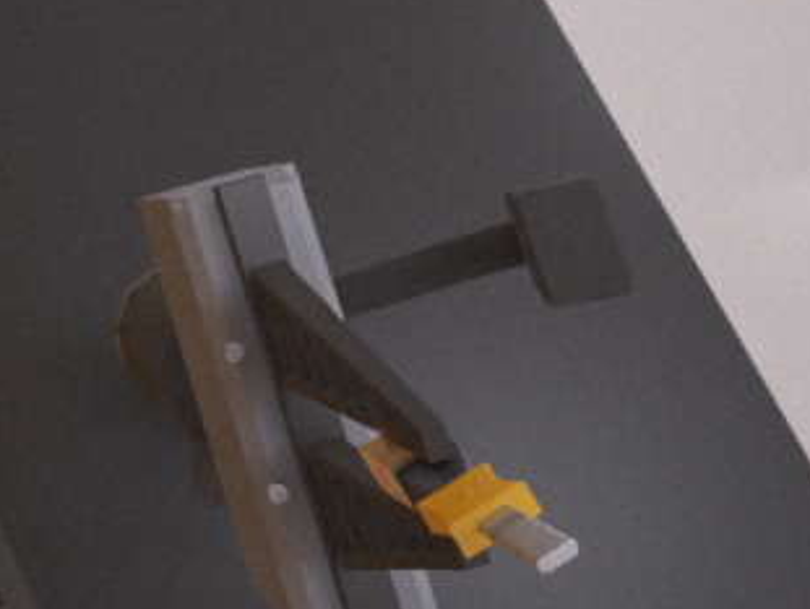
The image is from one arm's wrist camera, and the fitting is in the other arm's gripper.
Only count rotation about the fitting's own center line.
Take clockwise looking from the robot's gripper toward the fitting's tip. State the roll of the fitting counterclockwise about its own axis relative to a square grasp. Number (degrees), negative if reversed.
-15
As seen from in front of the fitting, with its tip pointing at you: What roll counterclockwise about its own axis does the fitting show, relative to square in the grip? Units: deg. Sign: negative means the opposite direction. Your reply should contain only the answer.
+15
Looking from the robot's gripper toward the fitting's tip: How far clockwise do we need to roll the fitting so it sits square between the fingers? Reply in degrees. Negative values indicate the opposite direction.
-15
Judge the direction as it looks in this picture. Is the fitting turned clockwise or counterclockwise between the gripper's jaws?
Counterclockwise
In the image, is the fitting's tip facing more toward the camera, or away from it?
Toward
